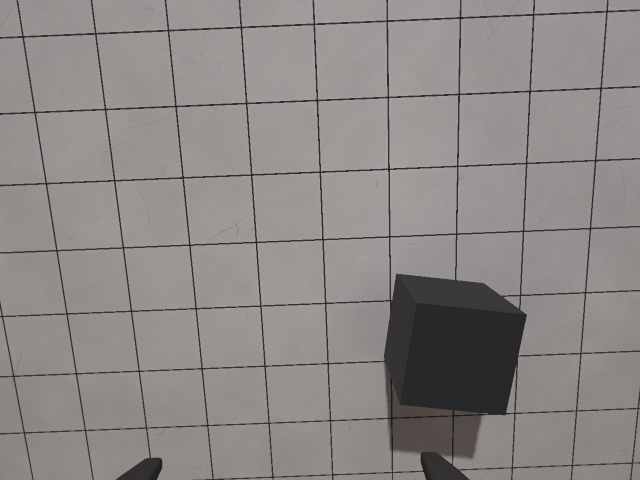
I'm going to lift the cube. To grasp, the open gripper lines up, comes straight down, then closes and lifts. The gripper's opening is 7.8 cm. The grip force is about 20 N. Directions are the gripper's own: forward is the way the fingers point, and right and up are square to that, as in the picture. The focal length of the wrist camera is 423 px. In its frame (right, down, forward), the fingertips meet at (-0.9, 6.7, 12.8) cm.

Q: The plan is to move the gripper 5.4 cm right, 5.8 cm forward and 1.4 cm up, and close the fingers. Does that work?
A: Yes
